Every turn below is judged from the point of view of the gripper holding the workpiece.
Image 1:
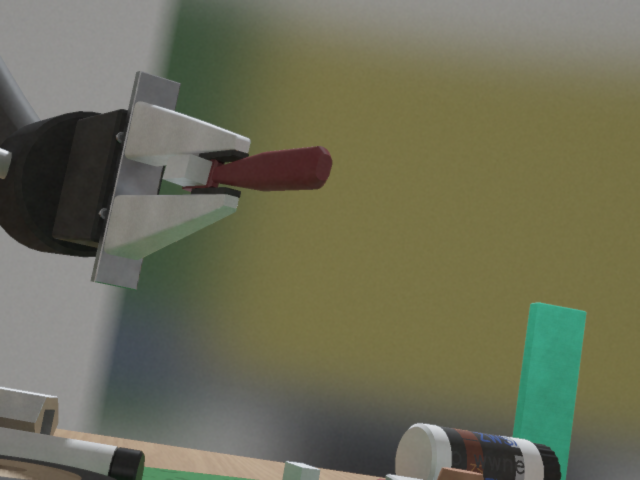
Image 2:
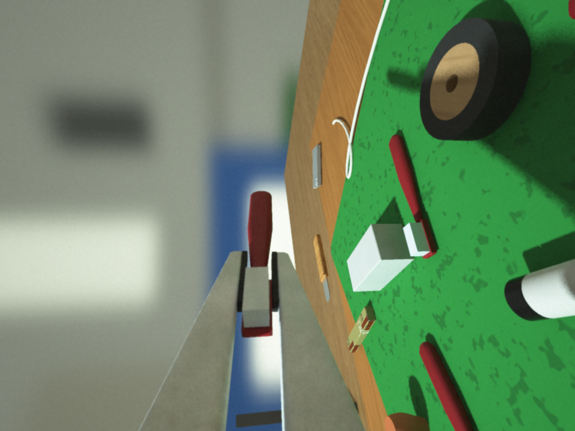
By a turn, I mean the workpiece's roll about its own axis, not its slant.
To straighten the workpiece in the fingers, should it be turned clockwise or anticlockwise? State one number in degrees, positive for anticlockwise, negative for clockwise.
-4
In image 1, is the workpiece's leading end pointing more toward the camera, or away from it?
Toward
